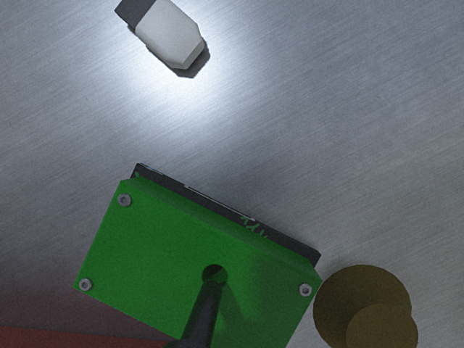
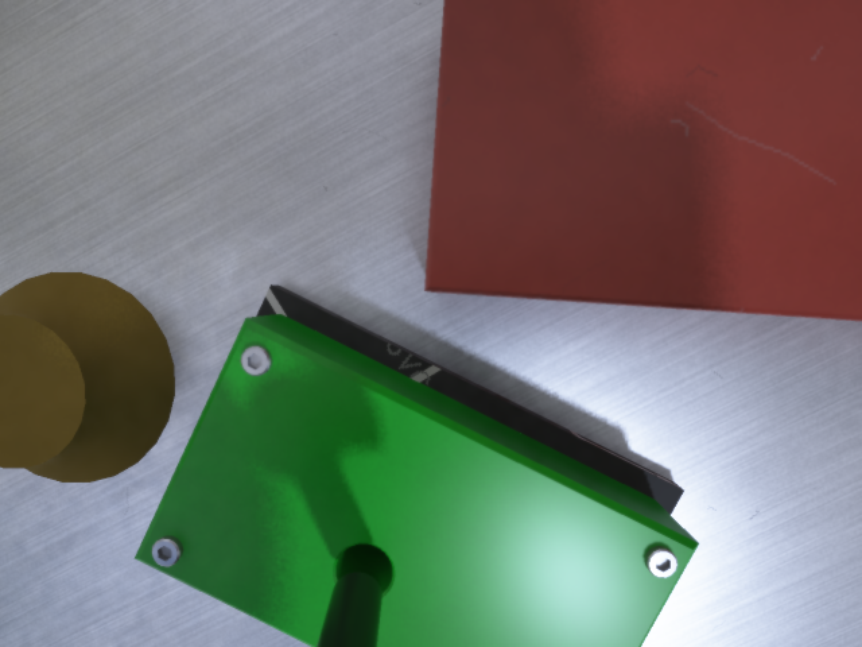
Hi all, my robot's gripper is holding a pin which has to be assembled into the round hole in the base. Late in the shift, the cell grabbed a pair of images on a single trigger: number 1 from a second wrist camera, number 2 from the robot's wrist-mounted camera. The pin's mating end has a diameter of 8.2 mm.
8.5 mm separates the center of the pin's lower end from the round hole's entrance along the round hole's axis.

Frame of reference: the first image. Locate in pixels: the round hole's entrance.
(214, 277)

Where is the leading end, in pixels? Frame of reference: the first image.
(211, 291)

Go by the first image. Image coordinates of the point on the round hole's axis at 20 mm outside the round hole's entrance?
(207, 310)

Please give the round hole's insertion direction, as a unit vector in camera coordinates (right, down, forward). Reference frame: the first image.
[0.04, -0.07, 1.00]

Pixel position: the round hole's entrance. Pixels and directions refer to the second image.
(363, 572)

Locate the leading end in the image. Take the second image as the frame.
(357, 596)

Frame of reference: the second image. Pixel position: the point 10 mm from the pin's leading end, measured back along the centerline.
(349, 636)

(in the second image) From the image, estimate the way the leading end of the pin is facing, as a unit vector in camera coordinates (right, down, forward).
[-0.02, -0.06, 1.00]

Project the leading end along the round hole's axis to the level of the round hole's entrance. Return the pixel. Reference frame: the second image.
(365, 569)

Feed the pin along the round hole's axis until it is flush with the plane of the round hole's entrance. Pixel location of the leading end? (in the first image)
(214, 279)

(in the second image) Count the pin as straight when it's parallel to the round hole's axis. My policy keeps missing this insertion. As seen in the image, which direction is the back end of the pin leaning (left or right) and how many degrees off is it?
Right, 3 degrees

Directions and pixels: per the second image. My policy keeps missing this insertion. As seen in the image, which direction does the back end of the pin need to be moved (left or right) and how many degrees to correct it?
Left, 3 degrees

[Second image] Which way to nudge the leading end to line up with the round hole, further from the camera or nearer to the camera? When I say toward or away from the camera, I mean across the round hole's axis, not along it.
further

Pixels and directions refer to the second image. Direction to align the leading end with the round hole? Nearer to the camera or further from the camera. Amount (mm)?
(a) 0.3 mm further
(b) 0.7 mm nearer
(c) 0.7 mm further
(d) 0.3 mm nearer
c

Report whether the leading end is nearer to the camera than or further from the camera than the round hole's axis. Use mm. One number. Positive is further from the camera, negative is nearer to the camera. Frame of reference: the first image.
0.7

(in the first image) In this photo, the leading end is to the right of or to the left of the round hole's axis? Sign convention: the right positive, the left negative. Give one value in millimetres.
-0.1
